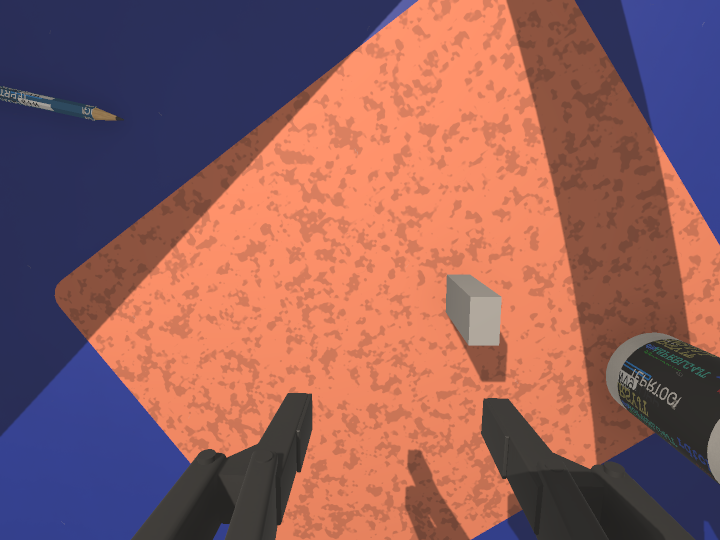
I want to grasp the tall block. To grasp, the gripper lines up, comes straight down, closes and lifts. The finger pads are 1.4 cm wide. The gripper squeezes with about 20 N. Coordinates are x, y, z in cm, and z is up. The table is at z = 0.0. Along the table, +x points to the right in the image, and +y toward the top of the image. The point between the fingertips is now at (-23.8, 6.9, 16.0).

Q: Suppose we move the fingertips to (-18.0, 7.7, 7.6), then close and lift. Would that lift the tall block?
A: No.

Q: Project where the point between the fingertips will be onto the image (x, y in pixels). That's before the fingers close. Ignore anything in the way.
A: (490, 325)

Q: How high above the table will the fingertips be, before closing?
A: 7.6 cm

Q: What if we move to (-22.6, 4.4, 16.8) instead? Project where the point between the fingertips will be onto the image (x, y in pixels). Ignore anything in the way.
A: (432, 490)

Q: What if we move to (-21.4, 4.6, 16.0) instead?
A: (461, 470)
